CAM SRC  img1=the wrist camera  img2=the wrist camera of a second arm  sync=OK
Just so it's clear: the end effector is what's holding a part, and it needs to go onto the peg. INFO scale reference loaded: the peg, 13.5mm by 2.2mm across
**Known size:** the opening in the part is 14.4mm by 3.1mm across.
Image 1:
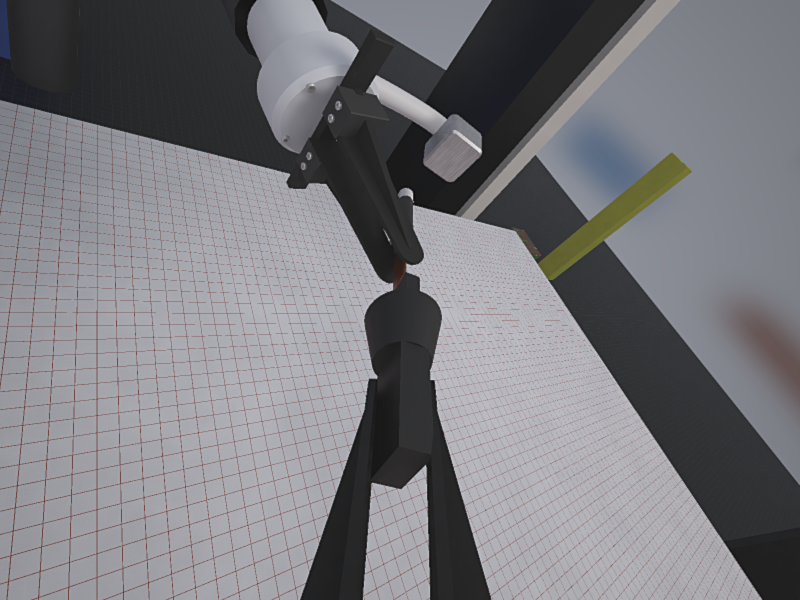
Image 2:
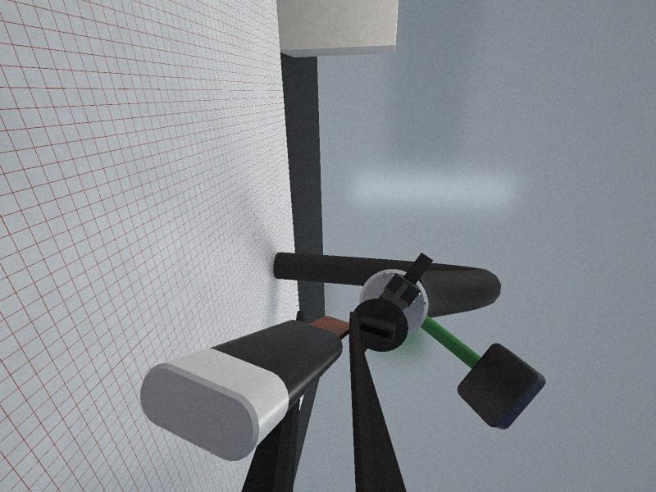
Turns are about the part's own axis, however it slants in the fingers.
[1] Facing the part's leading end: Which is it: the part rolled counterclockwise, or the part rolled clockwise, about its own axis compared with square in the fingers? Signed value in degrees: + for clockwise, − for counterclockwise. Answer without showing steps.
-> -23
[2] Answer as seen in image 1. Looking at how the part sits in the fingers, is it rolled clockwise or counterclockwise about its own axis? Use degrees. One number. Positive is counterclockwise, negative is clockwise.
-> -23
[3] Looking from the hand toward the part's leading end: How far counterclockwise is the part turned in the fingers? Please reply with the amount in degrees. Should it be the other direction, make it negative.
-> -23
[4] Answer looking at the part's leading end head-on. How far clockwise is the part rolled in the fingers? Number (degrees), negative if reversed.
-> -23
